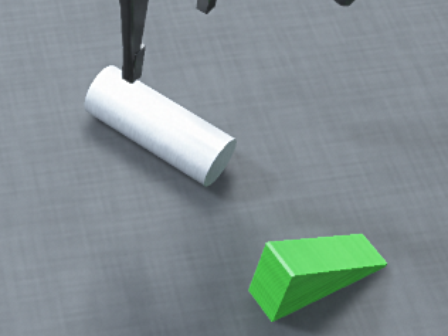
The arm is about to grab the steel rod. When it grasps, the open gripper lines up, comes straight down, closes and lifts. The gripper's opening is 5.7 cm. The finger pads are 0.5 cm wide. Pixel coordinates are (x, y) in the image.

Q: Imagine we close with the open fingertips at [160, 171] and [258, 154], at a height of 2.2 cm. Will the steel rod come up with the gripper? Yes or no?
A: No
